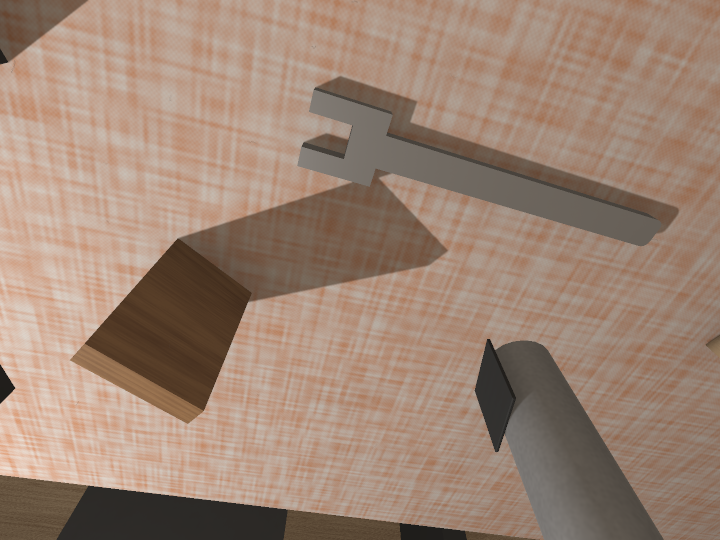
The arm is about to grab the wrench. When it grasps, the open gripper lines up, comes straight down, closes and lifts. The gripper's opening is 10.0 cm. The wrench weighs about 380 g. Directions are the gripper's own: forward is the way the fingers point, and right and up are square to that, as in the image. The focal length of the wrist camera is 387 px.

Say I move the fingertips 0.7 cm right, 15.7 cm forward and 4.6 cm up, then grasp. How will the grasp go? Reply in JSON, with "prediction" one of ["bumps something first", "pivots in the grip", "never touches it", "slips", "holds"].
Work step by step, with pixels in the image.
Open fingertips: (222, 65) and (423, 69)
Their height above the table: 0.6 cm
Way in: clear.
Between the pads: nothing. They close 0.2 cm to the side of it.
Answer: {"prediction": "never touches it"}

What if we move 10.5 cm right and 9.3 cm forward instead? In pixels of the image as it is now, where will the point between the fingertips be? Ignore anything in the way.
(550, 205)

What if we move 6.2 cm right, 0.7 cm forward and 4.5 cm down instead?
(486, 462)

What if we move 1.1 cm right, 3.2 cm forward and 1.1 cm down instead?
(311, 311)

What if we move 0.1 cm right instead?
(248, 364)

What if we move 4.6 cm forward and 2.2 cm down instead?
(285, 315)

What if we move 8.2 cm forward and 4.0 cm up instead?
(286, 101)

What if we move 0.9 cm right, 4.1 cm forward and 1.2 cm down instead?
(310, 297)
